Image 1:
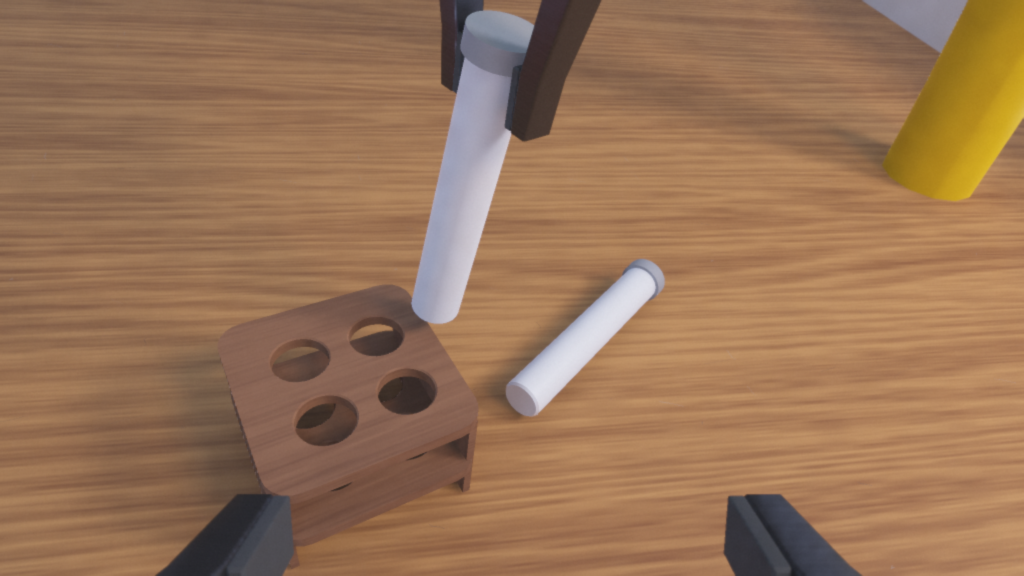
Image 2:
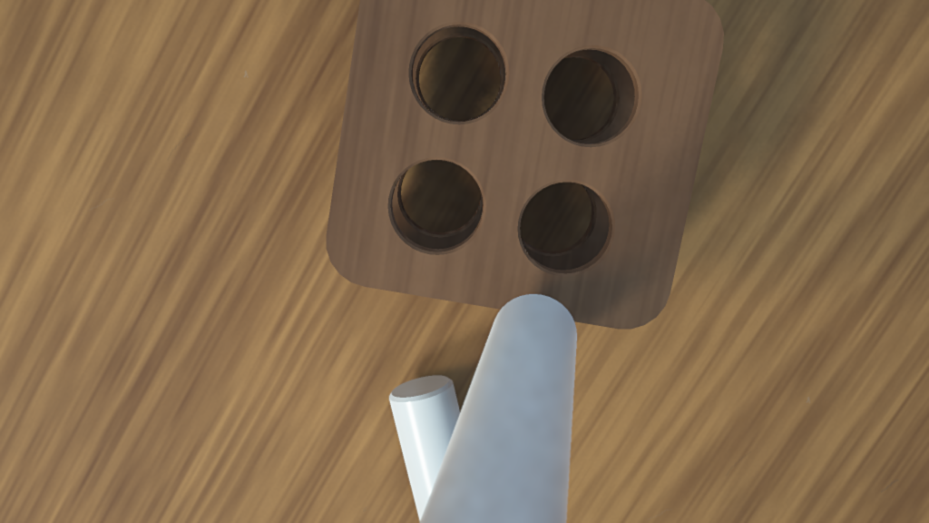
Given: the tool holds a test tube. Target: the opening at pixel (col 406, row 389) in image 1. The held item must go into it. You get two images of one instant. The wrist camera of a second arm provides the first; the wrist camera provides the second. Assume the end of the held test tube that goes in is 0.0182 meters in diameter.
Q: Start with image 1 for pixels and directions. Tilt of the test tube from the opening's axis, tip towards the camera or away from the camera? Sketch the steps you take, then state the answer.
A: Tip at (434, 306)
50 mm back along its center line: (460, 209)
If it were straight, that would be at (439, 199)
The difference has a component of 7.1 px towards the camera
At about 1.76 px/mm, that's 7.1 / 1.76 = 4.0 mm
Its rear end leans asin(4.0 / 50) = 5° that way, so its tip points away from the camera
Final answer: away
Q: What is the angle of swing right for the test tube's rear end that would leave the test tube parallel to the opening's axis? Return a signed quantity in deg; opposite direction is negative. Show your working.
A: Tip at (434, 306)
50 mm back along its center line: (460, 209)
If it were straight, that would be at (439, 199)
The difference has a component of 20.4 px right
At about 3.02 px/mm, that's 20.4 / 3.02 = 6.8 mm
Its rear end leans asin(6.8 / 50) = 8° that way, so its tip points left
Final answer: -8
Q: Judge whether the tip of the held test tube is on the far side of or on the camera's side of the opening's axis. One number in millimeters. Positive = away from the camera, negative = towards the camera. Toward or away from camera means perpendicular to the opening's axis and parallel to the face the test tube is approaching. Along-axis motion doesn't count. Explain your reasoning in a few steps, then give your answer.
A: Tip at (434, 306), opening at (406, 389)
Gap along the axis ≈ 9.6 mm
Pushed straight in, it lands at (434, 324)
Its miss has a component of 65.6 px away from the camera
Scale that way ≈ 2.01 px/mm
Offset = 65.6 / 2.01 = 32.6 mm
Final answer: +32.6
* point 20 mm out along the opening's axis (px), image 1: (406, 352)
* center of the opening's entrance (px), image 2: (436, 206)
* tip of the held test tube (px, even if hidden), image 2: (534, 333)
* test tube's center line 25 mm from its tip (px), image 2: (526, 374)
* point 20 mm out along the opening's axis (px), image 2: (433, 217)
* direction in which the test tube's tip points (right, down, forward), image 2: [0.14, -0.23, 0.96]
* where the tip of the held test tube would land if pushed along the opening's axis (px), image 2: (531, 322)
